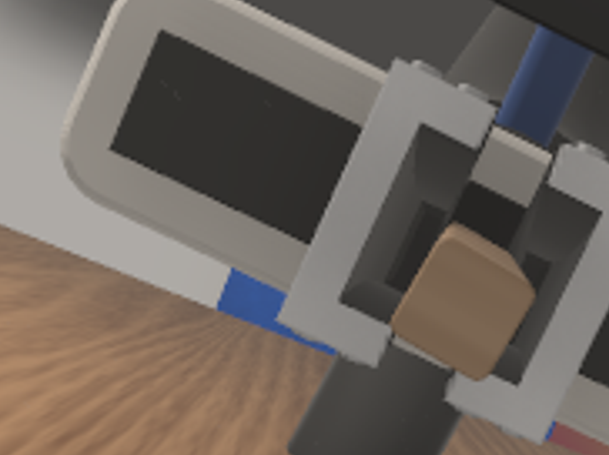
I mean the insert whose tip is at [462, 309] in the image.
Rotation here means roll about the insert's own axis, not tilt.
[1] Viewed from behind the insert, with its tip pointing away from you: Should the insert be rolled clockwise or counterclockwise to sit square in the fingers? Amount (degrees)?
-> Clockwise, 5.3°
